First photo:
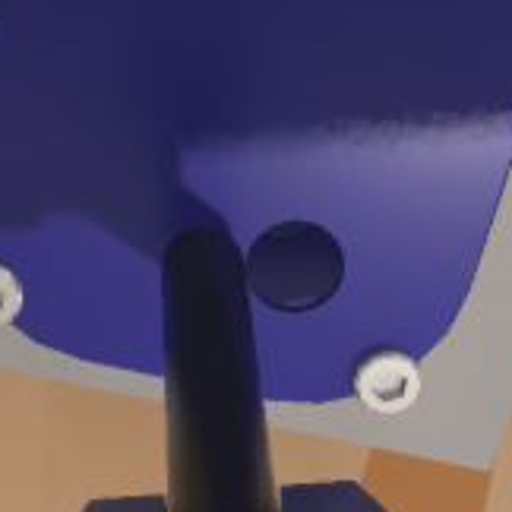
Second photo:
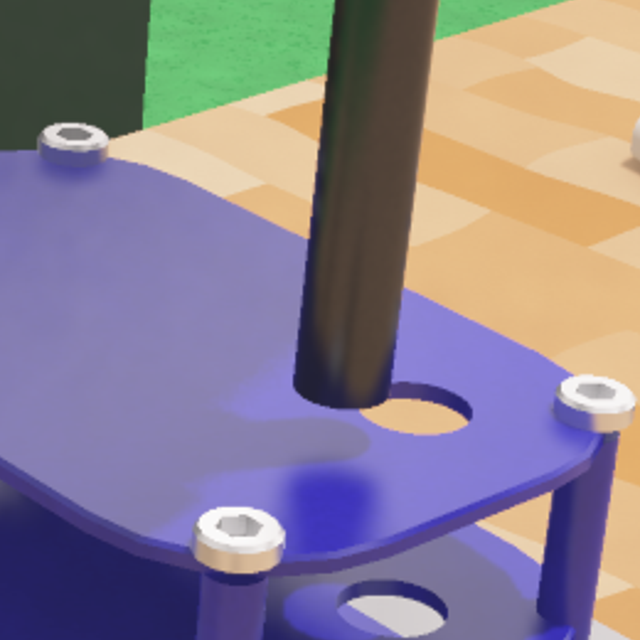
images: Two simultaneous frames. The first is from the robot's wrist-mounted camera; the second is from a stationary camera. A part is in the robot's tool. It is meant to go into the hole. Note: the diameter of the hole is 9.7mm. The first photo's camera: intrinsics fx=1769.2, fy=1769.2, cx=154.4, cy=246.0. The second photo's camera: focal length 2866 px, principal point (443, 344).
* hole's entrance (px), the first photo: (294, 266)
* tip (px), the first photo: (202, 265)
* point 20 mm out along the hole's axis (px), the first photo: (312, 353)
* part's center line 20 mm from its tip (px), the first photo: (210, 356)
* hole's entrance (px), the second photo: (414, 407)
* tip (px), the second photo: (341, 387)
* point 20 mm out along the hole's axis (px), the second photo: (440, 184)
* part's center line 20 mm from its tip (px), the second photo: (368, 156)
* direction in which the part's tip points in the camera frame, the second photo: [-0.12, 0.90, 0.42]
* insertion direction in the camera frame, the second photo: [-0.11, 0.90, 0.42]
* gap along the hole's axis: 4.5 mm
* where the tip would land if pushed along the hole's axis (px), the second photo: (336, 437)
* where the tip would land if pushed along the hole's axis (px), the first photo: (201, 248)
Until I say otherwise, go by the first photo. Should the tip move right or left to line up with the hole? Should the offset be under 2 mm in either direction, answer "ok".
right
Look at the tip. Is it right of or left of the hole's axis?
left
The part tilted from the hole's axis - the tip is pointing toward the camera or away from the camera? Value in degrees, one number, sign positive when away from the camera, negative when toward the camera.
-1
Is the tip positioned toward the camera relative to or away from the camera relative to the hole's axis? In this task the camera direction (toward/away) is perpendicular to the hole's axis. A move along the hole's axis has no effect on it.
toward
